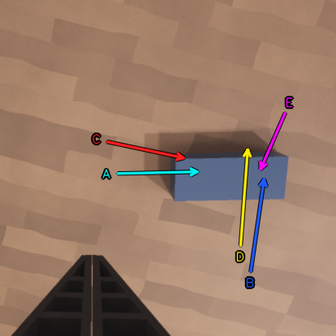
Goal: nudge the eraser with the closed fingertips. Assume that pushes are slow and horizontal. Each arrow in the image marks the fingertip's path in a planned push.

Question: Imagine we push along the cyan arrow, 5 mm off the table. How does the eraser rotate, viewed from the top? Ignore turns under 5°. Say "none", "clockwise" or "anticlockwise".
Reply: none
